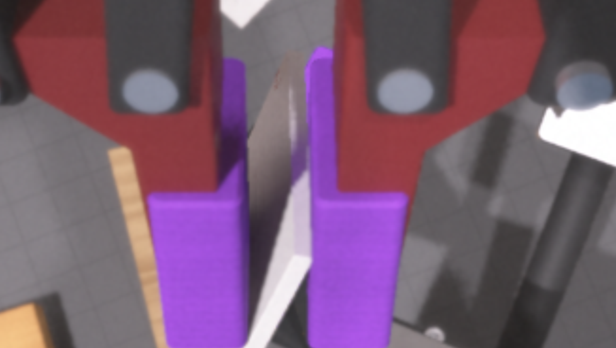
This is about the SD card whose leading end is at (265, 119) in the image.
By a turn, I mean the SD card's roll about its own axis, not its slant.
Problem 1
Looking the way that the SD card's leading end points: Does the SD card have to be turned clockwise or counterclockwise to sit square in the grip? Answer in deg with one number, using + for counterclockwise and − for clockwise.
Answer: 18.1
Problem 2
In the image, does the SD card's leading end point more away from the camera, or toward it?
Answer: away
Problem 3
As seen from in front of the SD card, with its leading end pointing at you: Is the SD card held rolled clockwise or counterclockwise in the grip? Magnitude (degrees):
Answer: 18.1 degrees counterclockwise
